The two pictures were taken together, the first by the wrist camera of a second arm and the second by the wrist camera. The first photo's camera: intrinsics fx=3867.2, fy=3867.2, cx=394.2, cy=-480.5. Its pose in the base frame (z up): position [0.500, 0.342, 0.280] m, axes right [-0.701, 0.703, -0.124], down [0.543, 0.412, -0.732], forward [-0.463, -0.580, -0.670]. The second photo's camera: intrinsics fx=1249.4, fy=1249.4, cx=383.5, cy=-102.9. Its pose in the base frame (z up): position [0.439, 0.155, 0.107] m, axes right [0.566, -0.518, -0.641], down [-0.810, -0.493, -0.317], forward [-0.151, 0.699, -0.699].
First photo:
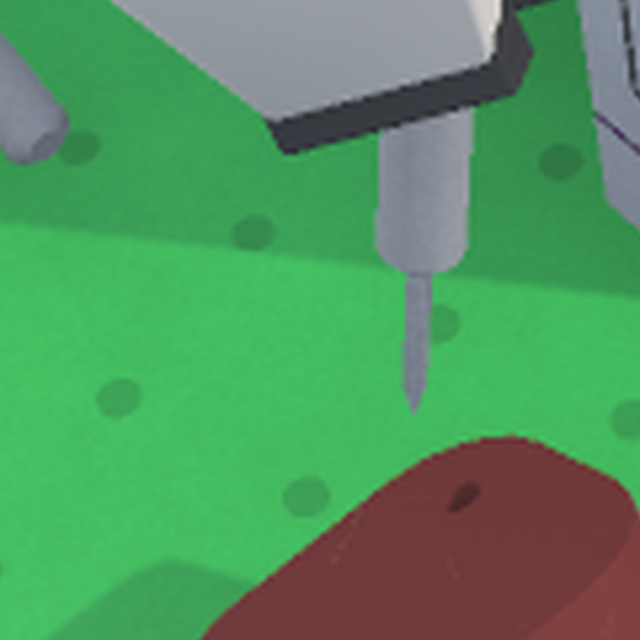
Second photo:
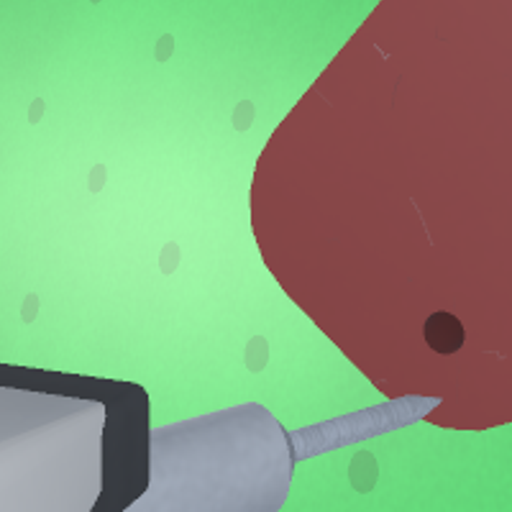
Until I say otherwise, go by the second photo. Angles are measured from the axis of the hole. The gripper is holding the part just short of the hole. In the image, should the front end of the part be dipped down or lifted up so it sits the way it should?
up

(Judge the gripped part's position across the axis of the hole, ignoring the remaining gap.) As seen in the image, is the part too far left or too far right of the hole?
Too far right

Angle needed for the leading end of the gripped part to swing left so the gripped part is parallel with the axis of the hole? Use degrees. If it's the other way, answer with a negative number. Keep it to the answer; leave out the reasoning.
28

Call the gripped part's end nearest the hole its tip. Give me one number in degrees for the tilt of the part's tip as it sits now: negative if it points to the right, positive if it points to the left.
-28°

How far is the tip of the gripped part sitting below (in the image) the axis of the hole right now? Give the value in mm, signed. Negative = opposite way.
2.5

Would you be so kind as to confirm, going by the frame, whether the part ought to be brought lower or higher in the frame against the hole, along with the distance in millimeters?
Higher, 2.5 mm

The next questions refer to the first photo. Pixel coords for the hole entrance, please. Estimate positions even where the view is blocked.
(460, 497)

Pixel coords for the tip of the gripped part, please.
(413, 412)

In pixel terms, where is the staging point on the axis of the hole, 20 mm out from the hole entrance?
(351, 287)

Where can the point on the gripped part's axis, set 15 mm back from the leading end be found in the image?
(420, 259)

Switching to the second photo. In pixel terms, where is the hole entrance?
(443, 332)

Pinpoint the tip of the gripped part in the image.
(440, 400)

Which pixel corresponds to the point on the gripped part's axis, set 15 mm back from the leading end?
(275, 452)

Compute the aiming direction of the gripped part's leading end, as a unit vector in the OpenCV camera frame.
[0.74, 0.05, 0.67]

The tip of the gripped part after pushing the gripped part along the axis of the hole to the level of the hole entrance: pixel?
(465, 367)

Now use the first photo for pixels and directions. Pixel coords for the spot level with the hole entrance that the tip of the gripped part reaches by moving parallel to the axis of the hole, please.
(449, 481)

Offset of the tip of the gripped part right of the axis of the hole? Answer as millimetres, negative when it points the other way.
-0.2

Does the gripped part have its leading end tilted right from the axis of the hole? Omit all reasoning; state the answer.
No

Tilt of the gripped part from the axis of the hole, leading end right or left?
Left
